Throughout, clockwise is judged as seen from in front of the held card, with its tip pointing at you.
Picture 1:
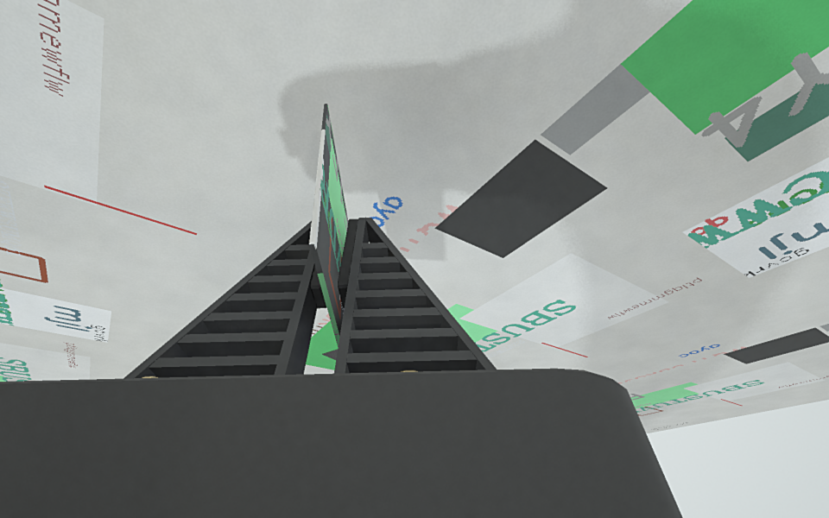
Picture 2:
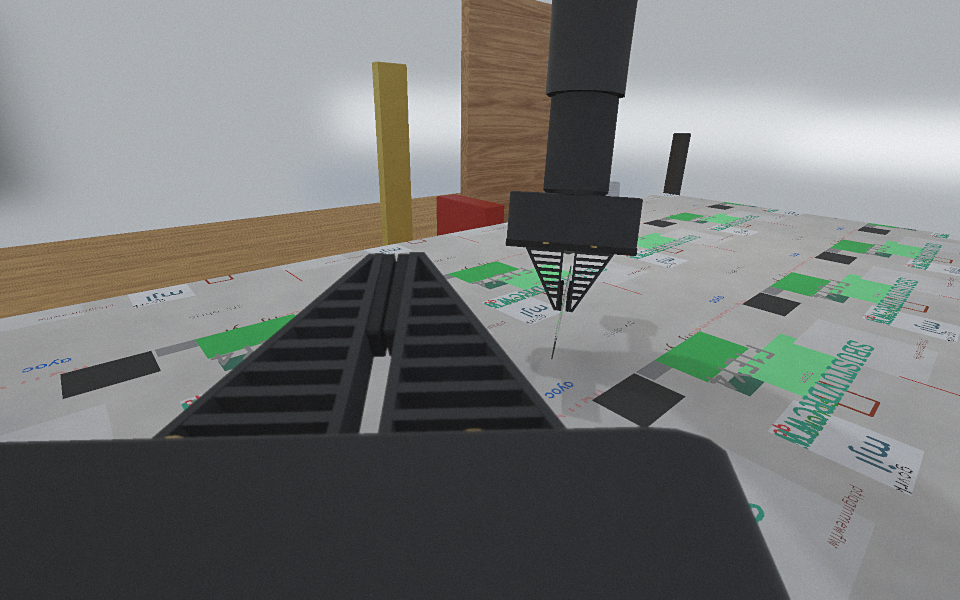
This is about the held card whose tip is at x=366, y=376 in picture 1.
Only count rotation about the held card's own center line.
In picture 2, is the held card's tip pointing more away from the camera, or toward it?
toward
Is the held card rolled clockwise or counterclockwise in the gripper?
clockwise
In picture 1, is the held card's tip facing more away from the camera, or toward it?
away
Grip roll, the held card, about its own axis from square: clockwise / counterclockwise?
clockwise
